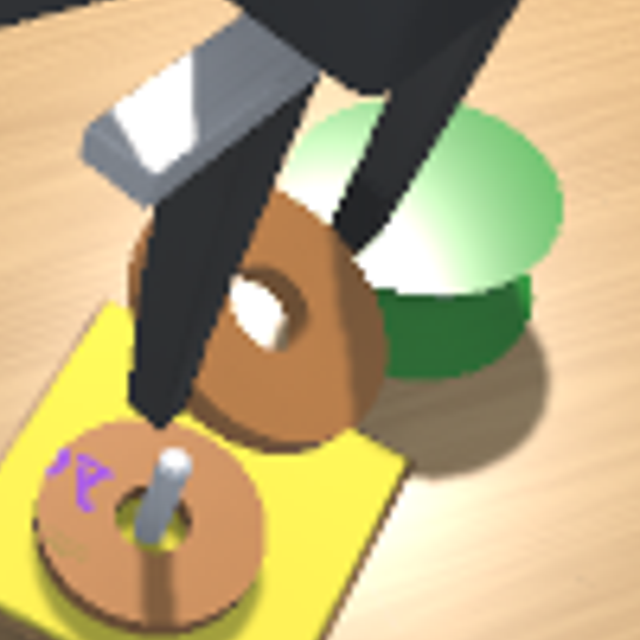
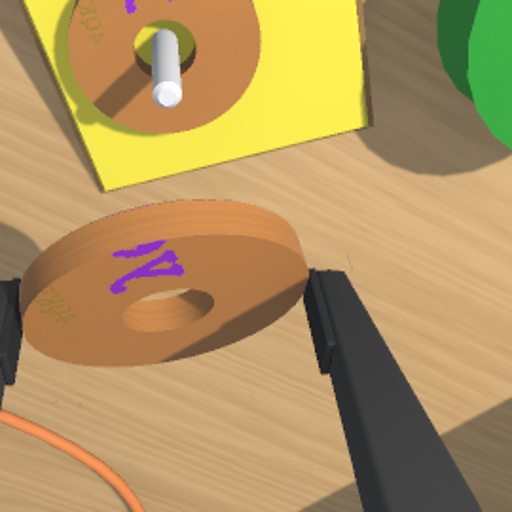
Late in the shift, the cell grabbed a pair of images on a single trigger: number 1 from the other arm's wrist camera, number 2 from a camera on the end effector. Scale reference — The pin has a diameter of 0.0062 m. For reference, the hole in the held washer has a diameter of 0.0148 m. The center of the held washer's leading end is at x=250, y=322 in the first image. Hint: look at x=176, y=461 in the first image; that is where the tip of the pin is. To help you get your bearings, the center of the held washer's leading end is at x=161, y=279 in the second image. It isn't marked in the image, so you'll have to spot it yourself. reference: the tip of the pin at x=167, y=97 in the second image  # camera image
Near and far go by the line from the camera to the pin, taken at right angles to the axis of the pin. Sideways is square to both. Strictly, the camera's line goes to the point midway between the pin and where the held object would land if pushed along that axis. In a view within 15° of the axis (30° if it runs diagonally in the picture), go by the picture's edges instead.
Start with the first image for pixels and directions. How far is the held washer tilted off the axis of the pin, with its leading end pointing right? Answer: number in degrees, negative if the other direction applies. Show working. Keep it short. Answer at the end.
Leading end at x=250, y=322
10 mm back along its center line: x=287, y=296
If it were straight, that would be at x=265, y=285
The difference has a component of 24.0 px right
At about 6.61 px/mm, that's 24.0 / 6.61 = 3.6 mm
Its tail end leans asin(3.6 / 10) = 21° that way, so its leading end points left
Answer: -21

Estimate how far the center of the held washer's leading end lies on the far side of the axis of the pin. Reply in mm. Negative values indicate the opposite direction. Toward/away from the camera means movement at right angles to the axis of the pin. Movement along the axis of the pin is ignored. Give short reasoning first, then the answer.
The first image: leading end at x=250, y=322, pin at x=176, y=461
The second image: leading end at x=161, y=279, pin at x=167, y=97
Let g be the gap along the axis, d the offset away from the first image's camera, and s the offset to the right in the first image
s ≈ 2.6 mm
In the first image it looks 24.6 mm out along the axis: 0.54 g + 0.84 d - 0.01 s = 24.6
In the second image it looks 28.1 mm out along the axis: 0.49 g - 0.3 d + 0.82 s = 28.1
Solving: g = 50.9 mm, d = -3.4 mm
Answer: -3.4

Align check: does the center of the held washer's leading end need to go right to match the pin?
no

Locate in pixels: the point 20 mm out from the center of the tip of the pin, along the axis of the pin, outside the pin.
x=199, y=403

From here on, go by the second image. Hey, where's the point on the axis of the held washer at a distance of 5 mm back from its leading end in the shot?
x=167, y=306

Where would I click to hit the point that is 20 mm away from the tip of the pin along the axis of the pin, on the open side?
x=170, y=150

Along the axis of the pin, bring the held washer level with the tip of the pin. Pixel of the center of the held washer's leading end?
x=156, y=113

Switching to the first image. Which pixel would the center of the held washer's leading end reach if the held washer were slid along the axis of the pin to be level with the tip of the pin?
x=183, y=481

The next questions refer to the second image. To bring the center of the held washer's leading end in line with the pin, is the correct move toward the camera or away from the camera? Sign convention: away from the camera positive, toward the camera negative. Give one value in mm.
-3.7

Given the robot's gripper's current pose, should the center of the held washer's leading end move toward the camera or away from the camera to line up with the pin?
toward
